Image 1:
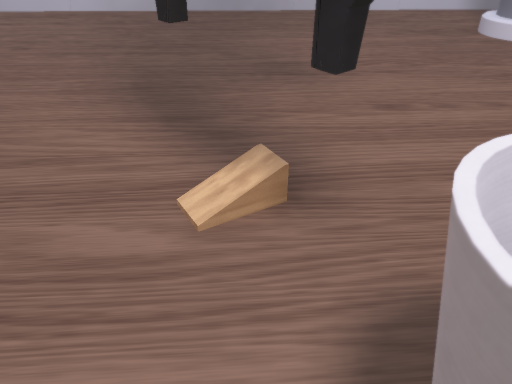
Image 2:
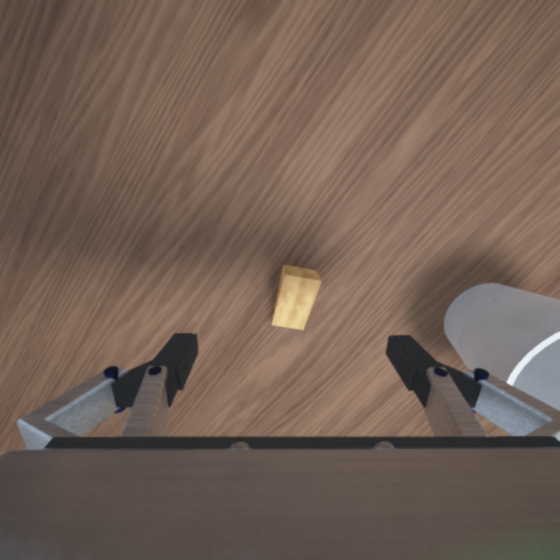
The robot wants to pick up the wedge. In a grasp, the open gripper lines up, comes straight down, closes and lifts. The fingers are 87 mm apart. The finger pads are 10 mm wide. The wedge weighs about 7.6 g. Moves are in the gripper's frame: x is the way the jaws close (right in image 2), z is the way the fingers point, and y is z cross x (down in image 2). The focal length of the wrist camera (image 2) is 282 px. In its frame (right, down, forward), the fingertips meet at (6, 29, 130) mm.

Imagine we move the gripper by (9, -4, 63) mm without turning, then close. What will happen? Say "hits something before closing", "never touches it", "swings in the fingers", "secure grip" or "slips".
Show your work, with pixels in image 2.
Open fingertips: (234, 284) and (365, 286)
Their height above the table: 8 mm
Way in: clear.
The fingers overlap it by 12 mm from their tips.
Width at the pads: 24 mm
Once gripped, the pads press on it about 10° from head-on.
Weight: about 7.6 g
Center of mass: (295, 294), 7 mm horizontally from the middle of where it's gripped
The pads can hold that.
Answer: secure grip

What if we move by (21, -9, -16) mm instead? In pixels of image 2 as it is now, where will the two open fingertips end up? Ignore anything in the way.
(240, 345) and (457, 346)

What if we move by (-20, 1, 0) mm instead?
(153, 344) and (343, 345)

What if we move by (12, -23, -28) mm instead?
(206, 331) and (460, 333)

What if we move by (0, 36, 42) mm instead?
(218, 354) and (353, 355)

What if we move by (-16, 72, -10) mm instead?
(172, 474) and (341, 473)

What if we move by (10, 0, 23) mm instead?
(228, 318) and (389, 320)

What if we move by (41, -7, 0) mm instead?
(289, 330) and (477, 332)

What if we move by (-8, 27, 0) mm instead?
(185, 390) and (362, 390)
